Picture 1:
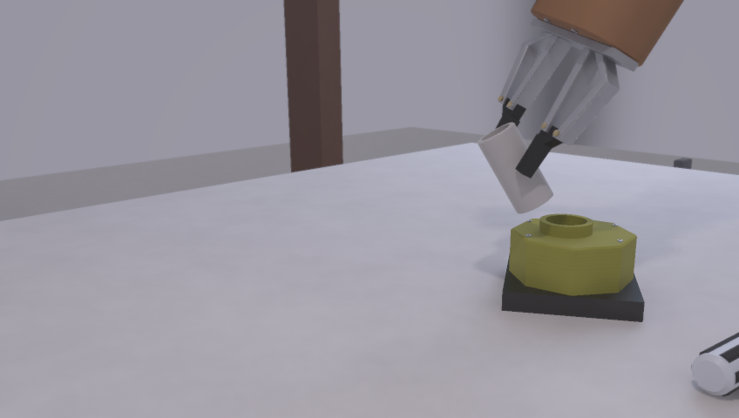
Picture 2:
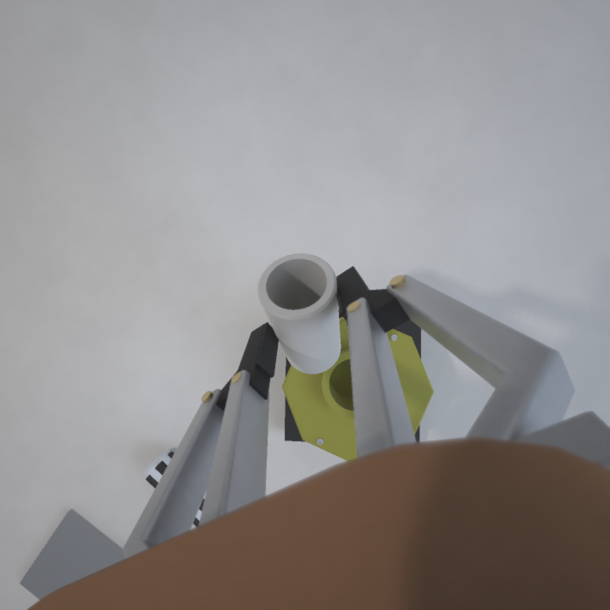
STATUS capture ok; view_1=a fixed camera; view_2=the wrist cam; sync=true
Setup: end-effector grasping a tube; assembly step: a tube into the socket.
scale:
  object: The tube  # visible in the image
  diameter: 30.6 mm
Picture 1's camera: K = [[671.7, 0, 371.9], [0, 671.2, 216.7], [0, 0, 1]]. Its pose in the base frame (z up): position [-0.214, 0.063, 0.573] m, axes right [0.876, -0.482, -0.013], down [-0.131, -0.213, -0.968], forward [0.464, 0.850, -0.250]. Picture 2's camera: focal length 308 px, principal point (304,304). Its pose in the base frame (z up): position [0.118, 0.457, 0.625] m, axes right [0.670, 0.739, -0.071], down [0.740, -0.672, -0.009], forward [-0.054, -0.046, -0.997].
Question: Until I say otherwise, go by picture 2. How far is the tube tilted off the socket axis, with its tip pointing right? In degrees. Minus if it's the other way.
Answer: 3.7

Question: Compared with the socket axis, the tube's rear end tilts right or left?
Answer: left

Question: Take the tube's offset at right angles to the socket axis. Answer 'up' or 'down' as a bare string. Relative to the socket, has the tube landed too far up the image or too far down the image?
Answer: up

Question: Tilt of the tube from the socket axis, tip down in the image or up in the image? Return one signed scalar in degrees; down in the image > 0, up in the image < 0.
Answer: 30.1

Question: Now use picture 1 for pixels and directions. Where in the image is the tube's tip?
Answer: (534,202)

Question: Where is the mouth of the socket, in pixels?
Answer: (566,220)

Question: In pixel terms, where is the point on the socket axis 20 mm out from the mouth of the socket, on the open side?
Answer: (567,195)

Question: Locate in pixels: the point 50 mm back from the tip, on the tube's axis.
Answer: (502,145)

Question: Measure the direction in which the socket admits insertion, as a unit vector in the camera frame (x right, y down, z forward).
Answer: [0.01, 0.97, 0.25]

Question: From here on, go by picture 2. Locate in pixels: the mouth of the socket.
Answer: (355,384)

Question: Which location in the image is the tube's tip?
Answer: (312,347)

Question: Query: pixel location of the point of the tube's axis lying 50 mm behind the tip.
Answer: (300,299)

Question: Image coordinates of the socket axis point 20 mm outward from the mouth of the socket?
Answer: (358,394)

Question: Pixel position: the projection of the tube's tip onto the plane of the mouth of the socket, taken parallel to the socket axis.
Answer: (314,343)

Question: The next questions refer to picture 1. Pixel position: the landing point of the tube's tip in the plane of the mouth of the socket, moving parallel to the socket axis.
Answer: (533,226)

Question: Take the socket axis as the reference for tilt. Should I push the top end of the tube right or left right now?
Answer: Right

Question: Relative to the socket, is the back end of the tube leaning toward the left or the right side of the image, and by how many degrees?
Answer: Toward the left side, 29.9 degrees
